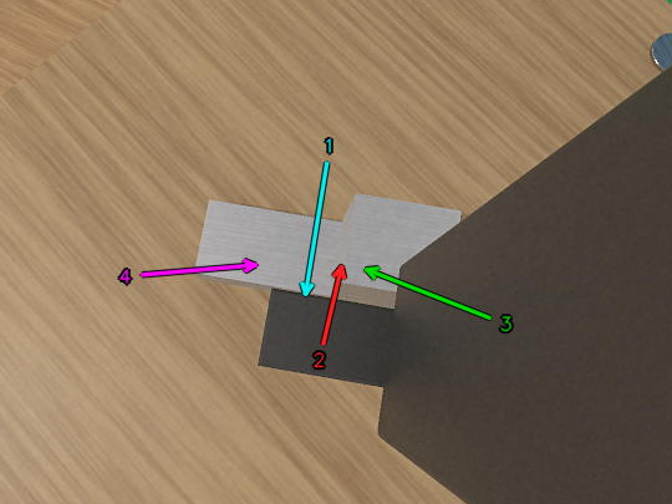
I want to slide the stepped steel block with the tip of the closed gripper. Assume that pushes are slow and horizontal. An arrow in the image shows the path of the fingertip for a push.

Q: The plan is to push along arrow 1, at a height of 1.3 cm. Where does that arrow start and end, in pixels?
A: From [326, 163] to [305, 294]

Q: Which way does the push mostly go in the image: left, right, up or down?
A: down

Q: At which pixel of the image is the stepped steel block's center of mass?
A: [344, 258]

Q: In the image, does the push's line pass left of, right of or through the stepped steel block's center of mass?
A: Left of it

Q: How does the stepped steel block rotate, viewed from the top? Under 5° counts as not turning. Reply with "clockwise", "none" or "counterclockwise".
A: counterclockwise
